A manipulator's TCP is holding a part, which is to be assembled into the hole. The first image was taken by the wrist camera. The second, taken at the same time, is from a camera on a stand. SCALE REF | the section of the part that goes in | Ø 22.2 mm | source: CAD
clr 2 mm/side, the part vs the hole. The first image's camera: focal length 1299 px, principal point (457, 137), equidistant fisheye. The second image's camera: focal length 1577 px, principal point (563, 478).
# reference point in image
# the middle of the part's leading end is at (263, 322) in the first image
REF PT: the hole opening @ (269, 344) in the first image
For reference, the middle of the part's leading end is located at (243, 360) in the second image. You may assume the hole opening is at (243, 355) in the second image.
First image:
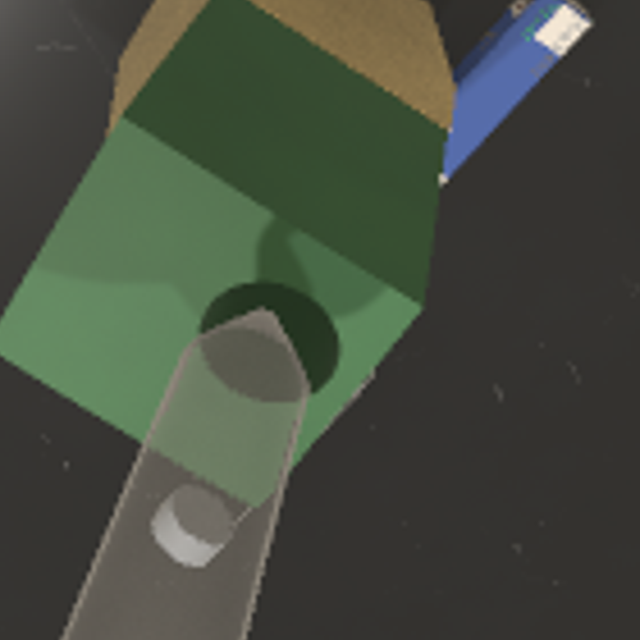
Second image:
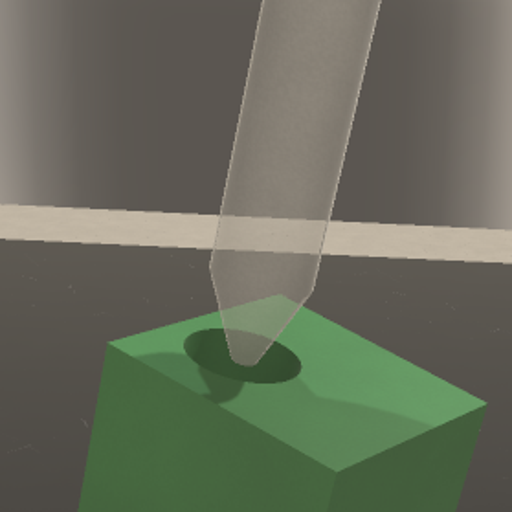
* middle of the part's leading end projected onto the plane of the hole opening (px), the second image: (242, 366)
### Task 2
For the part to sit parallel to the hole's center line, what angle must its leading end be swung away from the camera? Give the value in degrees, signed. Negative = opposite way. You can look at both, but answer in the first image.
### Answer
0
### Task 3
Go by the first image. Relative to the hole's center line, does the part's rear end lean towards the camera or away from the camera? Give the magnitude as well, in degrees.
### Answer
0°
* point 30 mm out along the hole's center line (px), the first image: (237, 441)
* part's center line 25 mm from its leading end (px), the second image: (266, 255)
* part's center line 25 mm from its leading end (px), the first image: (236, 400)
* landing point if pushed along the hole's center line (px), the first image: (264, 318)
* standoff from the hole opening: 1.5 mm
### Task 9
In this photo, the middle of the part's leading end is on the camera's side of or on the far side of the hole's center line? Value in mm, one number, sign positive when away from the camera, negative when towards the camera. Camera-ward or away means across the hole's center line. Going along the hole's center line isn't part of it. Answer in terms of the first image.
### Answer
-5.1
